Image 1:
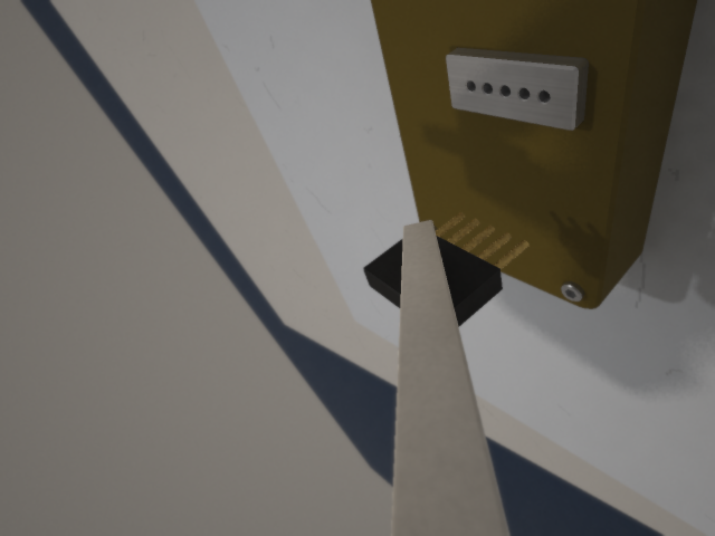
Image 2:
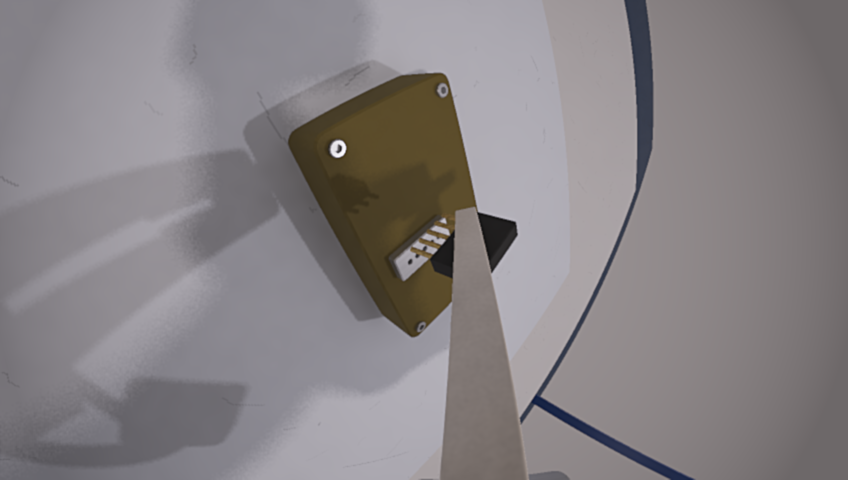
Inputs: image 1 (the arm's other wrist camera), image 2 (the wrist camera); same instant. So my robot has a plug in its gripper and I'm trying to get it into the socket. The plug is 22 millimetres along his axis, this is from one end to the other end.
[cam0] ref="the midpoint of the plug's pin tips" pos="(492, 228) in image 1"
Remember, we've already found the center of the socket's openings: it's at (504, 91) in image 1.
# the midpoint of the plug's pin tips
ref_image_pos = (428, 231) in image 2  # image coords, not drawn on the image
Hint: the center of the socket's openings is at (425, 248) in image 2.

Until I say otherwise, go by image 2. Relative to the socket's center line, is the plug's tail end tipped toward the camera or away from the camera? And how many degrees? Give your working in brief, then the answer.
If it were straight, the plug would be seen about 49° from end-on
It's seen about 52° from end-on
Its tail end leans 52 - 49 = 3° away from the camera, so its leading end points toward the camera
Answer: away, 3 degrees
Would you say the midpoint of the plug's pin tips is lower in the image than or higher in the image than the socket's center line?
higher
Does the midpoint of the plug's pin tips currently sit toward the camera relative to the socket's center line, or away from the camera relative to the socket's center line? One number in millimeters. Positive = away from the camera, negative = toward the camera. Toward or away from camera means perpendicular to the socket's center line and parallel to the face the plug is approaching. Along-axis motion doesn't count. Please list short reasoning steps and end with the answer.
Image 2: leading end at (428, 231), socket at (425, 248)
Image 1: leading end at (492, 228), socket at (504, 91)
Let g be the gap along the axis, d the offset away from image 2's camera, and s the offset downward in image 2
s ≈ -5.0 mm
In image 2 it looks -1.3 mm out along the axis: 0.77 g + 0.64 d + 0.02 s = -1.3
In image 1 it looks 17.1 mm across the axis (down is positive): -0.99 d + 0.11 s = 17.1
Solving: g = 13.3 mm, d = -17.8 mm
Answer: -17.8
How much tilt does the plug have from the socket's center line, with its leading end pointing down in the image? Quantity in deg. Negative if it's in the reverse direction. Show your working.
Leading end at (428, 231)
20 mm back along its center line: (493, 252)
If it were straight, that would be at (488, 258)
The difference has a component of 7.7 px up in the image
At about 4.36 px/mm, that's 7.7 / 4.36 = 1.8 mm
Its tail end leans asin(1.8 / 20) = 5° that way, so its leading end points down in the image
Answer: 5
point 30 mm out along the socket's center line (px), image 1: (381, 190)
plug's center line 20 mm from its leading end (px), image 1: (407, 296)
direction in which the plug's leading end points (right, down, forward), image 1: [0.77, -0.57, 0.29]
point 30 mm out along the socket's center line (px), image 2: (498, 285)
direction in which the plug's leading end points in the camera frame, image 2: [-0.75, -0.26, 0.61]
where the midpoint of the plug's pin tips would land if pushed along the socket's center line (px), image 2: (396, 217)
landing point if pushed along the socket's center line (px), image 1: (535, 186)
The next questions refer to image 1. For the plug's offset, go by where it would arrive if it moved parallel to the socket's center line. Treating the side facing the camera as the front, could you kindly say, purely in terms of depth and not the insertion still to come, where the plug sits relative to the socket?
Behind it
